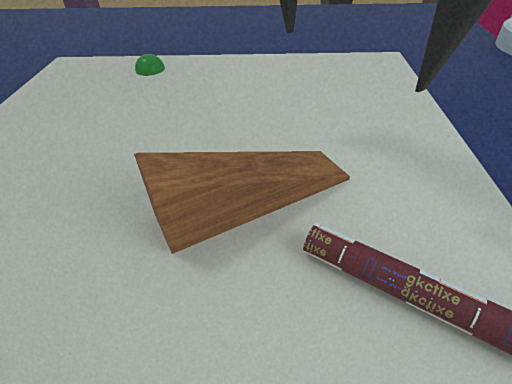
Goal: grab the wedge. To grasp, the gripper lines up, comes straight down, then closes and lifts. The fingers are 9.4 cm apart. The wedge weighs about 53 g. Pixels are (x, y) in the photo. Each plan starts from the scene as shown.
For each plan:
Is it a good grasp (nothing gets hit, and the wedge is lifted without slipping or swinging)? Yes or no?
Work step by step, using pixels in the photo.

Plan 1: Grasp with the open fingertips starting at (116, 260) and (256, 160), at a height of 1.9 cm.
Way in: a finger hits the wedge at (254, 155).
Answer: No

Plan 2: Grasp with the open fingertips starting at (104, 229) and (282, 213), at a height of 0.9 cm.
Way in: clear.
The fingers overlap it by 3.6 cm from their tips.
They meet a corner or a slope.
That's too steep for friction to hold.
Answer: No

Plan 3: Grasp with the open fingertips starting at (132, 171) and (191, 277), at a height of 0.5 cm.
Way in: clear.
The fingers overlap it by 4.0 cm from their tips.
Width at the pads: 3.1 cm
Once gripped, the pads press on it about 5° from head-on.
Weight: about 53 g
Center of mass: (229, 188), 4.1 cm horizontally from the middle of where it's gripped
The pads can hold that.
Answer: Yes

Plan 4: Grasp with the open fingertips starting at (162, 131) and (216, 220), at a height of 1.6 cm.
Way in: clear.
The fingers overlap it by 2.1 cm from their tips.
Width at the pads: 3.3 cm
Once gripped, the pads press on it about 15° from head-on.
Weight: about 53 g
Center of mass: (229, 188), 1.6 cm horizontally from the middle of where it's gripped
The pads can hold that.
Answer: Yes

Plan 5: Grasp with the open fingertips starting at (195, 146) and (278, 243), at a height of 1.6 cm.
Way in: clear.
The fingers overlap it by 1.5 cm from their tips.
Width at the pads: 3.0 cm
Once gripped, the pads press on it head-on.
Weight: about 53 g
Center of mass: (229, 188), 0.1 cm horizontally from the middle of where it's gripped
The pads can hold that.
Answer: Yes
